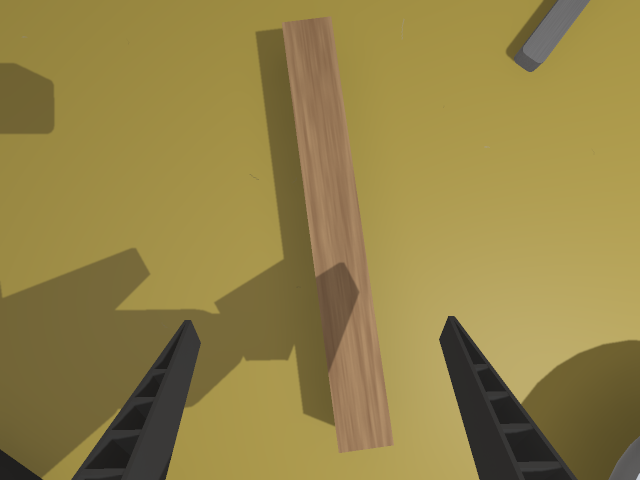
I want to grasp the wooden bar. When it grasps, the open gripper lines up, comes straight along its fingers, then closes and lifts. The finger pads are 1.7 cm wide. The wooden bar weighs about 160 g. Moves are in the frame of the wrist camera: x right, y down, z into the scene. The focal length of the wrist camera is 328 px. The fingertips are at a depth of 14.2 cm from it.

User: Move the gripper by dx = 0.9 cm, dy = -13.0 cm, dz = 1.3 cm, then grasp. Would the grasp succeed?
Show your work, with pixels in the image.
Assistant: Open fingertips: (226, 48) and (452, 46)
Their height above the table: 8.2 cm
Way in: clear.
Between the pads: nothing. They close 6.3 cm short of it.
Answer: No.
